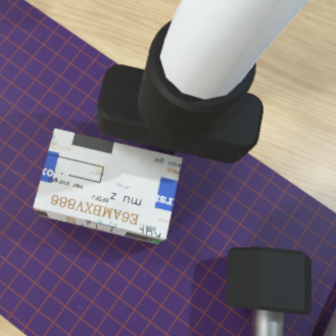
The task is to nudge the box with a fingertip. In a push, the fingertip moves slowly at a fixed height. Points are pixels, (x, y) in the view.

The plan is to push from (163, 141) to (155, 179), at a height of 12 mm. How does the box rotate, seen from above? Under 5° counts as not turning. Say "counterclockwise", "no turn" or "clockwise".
clockwise
